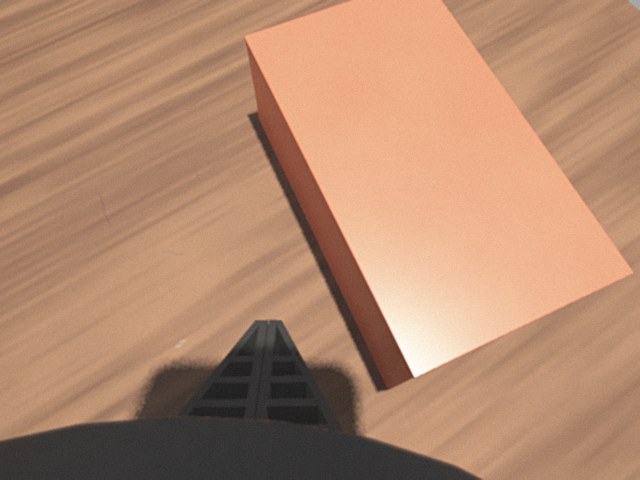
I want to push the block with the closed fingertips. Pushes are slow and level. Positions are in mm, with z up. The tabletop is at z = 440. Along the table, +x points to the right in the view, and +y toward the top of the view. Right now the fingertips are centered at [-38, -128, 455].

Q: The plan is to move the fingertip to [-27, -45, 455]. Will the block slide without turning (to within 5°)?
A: No.

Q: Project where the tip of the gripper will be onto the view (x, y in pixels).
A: [318, 49]

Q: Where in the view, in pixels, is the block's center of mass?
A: [406, 179]

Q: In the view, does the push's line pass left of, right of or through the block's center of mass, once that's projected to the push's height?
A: Left of it
